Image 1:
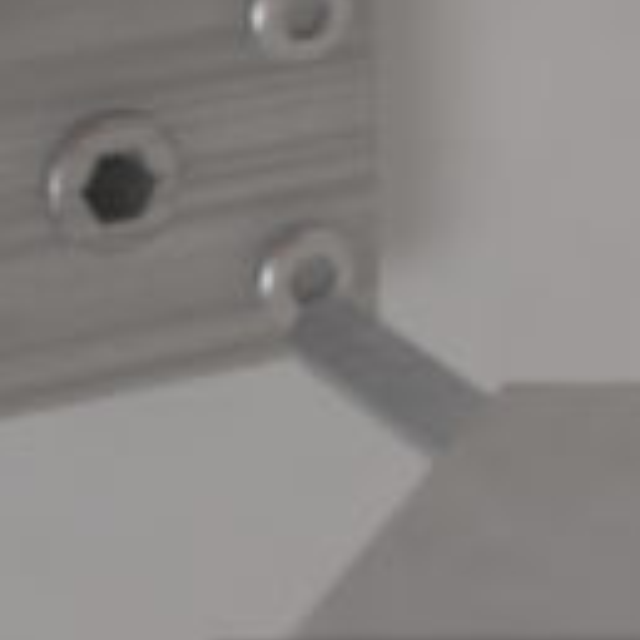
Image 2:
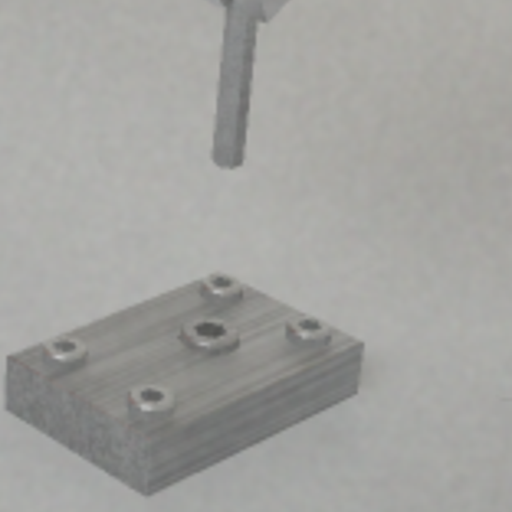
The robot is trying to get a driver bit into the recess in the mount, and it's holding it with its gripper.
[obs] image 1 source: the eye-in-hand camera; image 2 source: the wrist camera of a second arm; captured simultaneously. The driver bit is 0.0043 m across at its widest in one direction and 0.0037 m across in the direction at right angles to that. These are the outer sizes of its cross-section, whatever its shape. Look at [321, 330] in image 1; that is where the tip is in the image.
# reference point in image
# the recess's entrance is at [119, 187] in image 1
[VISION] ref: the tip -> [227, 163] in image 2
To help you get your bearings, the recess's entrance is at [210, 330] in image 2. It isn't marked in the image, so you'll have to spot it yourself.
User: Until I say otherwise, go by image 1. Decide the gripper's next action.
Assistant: It's lined up and straight, so slide it straight in.
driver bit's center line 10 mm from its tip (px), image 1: [413, 395]
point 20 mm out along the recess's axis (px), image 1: [276, 298]
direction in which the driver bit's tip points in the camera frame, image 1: [-0.51, -0.25, 0.82]
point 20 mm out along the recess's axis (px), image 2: [223, 199]
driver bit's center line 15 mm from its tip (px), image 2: [237, 57]
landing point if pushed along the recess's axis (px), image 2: [210, 330]
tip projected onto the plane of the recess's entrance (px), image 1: [120, 187]
